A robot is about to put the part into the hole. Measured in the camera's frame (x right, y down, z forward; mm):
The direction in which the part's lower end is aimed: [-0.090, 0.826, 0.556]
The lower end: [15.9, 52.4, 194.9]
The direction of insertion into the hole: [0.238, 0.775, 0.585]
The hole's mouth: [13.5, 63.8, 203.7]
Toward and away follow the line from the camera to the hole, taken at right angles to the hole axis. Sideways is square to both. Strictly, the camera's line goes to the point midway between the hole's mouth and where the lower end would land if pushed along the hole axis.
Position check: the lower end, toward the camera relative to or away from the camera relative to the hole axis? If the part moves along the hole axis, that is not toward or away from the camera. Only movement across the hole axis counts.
Toward
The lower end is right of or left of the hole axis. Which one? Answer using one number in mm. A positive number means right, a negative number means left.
5.6
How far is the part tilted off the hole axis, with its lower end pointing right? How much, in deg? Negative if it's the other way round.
-19
